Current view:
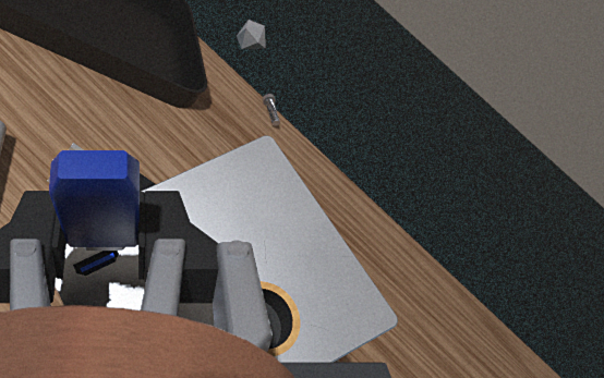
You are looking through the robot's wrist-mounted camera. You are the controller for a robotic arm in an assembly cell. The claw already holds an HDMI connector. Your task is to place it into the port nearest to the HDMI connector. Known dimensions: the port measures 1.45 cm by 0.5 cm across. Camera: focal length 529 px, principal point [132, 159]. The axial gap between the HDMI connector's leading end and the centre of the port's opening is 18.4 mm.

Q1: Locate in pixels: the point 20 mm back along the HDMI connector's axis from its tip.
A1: [100, 218]
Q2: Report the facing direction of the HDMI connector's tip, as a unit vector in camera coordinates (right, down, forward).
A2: [0.00, 0.45, 0.89]
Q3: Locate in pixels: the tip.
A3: [104, 243]
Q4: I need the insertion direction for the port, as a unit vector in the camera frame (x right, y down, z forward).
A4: [0.00, 0.45, 0.89]
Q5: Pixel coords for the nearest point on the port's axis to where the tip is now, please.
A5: [93, 243]
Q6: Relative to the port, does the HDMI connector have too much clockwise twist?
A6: Yes.
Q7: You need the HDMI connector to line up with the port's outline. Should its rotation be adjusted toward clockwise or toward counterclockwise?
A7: It should be adjusted toward counterclockwise.
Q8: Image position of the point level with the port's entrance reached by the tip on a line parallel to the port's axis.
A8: [107, 261]
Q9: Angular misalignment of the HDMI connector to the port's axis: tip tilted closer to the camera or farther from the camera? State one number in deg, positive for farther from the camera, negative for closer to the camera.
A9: 0.0
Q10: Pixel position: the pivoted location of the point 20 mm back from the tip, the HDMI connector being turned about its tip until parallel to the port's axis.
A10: [100, 218]
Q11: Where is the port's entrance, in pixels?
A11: [97, 261]
